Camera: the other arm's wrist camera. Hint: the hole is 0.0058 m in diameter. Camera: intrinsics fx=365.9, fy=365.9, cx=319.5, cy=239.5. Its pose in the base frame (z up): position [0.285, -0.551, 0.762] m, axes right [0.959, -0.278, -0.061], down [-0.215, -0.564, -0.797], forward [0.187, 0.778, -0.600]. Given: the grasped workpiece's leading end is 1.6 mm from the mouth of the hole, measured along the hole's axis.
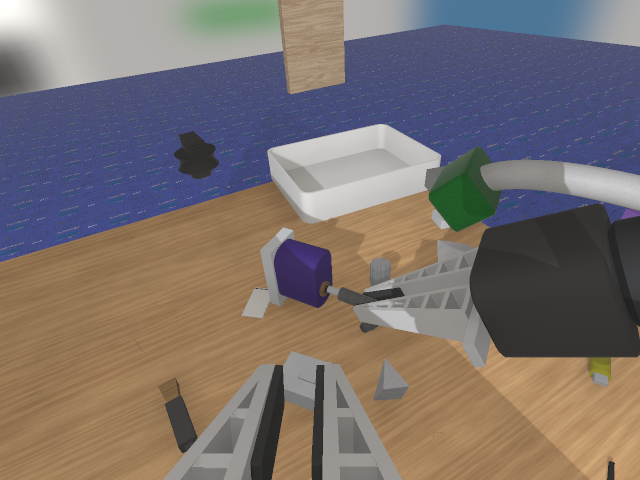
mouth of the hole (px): (326, 289)
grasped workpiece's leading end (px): (327, 288)
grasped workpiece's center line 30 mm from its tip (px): (363, 302)
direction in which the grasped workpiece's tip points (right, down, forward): [-0.87, -0.29, 0.41]
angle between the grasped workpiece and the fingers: 34 degrees
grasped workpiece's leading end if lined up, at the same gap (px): (328, 289)
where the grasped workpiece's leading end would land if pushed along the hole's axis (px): (326, 287)
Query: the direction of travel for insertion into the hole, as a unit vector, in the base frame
[-0.71, 0.70, 0.00]
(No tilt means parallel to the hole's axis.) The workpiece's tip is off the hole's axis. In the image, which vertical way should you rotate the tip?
Down
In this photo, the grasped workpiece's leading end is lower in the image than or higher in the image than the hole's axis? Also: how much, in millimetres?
higher, 1.0 mm
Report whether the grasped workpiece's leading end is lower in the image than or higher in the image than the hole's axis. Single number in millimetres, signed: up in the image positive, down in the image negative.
1.0
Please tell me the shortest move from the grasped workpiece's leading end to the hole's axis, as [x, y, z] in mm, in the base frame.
[0.1, 0.1, -1.6]
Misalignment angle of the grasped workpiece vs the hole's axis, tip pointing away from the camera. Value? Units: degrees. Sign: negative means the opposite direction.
-1
